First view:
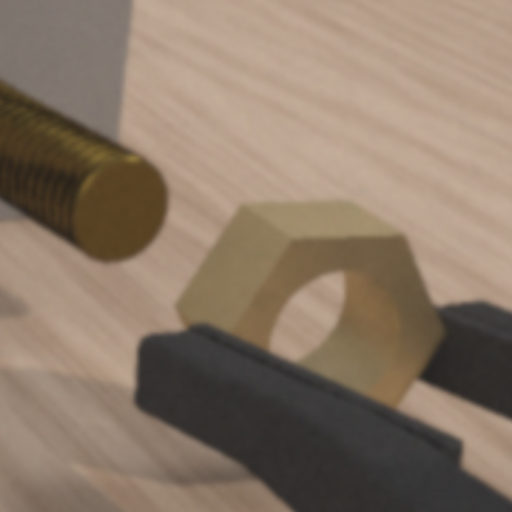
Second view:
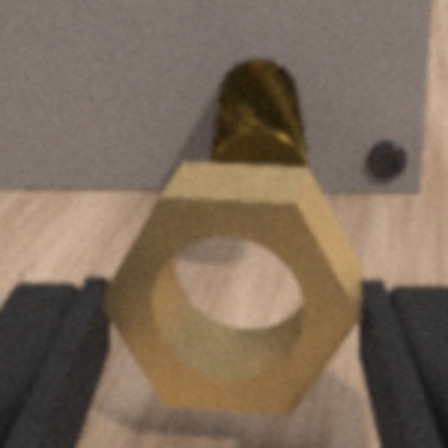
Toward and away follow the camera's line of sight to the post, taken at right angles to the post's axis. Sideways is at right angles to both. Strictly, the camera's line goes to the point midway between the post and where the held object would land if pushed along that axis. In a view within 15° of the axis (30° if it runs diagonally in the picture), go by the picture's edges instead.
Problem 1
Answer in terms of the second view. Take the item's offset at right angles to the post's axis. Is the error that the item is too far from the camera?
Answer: No
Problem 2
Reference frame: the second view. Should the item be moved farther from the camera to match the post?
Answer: Yes
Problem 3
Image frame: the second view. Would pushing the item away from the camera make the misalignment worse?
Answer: No
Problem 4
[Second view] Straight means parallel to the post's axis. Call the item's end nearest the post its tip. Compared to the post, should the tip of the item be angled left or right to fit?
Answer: Left.
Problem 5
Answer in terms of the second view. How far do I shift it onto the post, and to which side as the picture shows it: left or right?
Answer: 1.3 mm to the right
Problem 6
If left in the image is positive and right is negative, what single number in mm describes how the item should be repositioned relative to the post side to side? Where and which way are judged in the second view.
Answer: -1.3 mm
